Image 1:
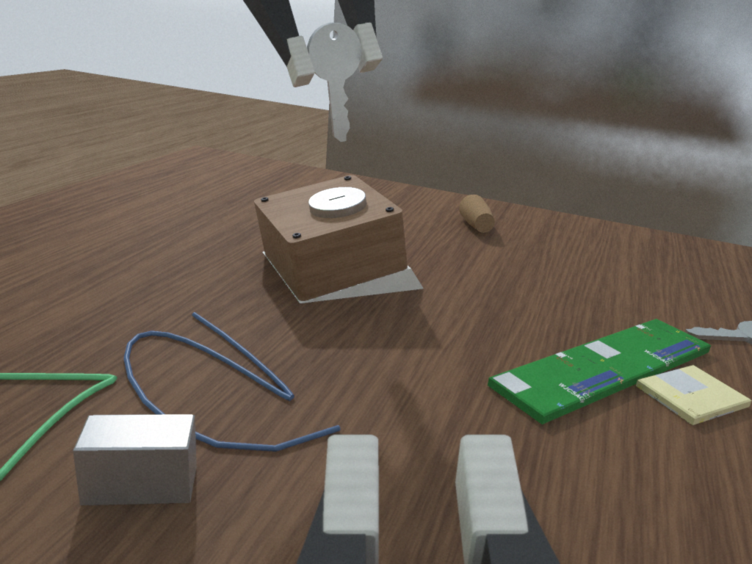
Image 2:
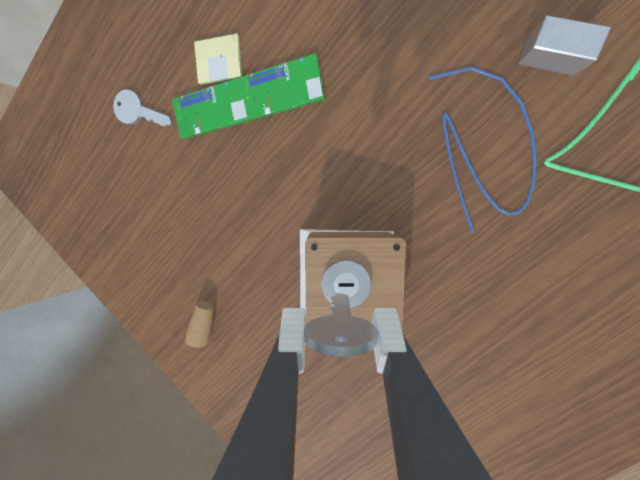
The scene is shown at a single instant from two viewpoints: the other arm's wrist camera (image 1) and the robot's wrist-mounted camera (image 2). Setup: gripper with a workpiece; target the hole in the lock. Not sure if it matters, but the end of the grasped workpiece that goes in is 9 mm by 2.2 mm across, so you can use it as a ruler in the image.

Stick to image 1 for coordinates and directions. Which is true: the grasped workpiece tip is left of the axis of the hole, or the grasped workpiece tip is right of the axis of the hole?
Right
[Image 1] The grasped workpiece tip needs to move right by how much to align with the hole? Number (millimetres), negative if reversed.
-6.8
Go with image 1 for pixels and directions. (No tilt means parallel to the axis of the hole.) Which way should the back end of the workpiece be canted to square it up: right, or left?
It should be canted left.
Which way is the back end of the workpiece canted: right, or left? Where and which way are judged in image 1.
It's canted right.
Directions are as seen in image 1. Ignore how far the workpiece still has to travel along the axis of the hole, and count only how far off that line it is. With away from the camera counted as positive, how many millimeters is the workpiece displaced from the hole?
-1.5 mm
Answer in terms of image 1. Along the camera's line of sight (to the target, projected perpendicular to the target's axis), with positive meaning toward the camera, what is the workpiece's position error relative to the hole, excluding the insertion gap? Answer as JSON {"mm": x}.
{"mm": 1.5}
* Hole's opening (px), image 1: (337, 198)
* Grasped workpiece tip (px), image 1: (342, 140)
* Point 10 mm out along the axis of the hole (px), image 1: (334, 179)
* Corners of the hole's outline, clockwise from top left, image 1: (327, 199), (344, 195), (346, 196), (329, 201)
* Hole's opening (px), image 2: (346, 285)
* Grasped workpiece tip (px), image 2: (338, 295)
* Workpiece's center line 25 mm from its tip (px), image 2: (339, 315)
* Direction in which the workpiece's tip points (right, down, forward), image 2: [0.05, -0.14, 0.99]
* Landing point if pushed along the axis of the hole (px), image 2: (336, 279)
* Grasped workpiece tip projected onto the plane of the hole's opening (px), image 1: (350, 197)
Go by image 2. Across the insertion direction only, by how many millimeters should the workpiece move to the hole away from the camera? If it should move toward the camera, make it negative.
+4.8 mm
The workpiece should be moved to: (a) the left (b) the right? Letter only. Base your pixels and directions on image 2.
b
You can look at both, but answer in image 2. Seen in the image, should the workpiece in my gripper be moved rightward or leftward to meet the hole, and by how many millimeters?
Rightward, 5.0 mm
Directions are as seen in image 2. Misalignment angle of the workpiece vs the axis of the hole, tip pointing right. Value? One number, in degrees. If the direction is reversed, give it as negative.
+2
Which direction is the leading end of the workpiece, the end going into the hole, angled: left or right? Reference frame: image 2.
right
